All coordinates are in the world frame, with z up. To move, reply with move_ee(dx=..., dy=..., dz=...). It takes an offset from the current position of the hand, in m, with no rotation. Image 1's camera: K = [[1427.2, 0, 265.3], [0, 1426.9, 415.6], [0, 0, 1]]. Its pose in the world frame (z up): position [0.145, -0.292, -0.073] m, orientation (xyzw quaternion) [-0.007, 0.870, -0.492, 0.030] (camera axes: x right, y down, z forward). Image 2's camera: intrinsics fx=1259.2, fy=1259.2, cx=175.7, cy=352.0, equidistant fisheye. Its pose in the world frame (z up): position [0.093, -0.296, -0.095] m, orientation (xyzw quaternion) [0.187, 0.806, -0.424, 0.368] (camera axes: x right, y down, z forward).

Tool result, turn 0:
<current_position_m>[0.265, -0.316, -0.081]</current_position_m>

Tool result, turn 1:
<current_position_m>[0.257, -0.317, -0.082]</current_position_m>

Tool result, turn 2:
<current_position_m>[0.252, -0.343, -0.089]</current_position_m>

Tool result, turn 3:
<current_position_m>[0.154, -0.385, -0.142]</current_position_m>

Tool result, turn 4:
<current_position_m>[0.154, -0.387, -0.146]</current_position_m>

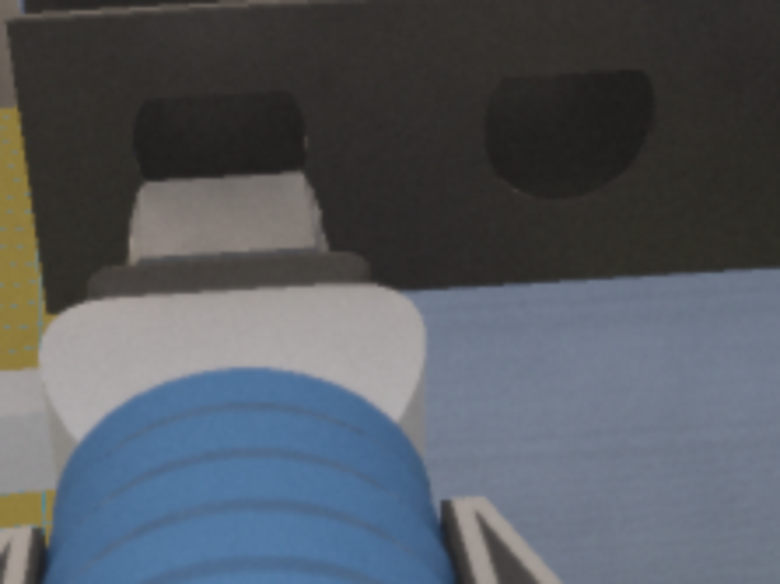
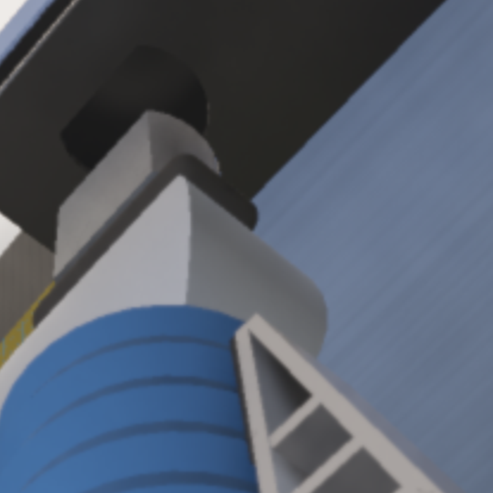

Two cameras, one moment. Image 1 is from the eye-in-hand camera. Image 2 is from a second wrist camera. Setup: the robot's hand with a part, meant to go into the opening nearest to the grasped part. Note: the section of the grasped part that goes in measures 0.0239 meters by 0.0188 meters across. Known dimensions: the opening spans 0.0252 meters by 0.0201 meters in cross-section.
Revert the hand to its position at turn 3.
move_ee(dx=0.000, dy=0.002, dz=0.004)

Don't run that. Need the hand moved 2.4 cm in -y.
move_ee(dx=0.000, dy=-0.024, dz=0.000)

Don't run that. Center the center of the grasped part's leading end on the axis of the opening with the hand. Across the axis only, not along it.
move_ee(dx=0.000, dy=0.000, dz=0.000)
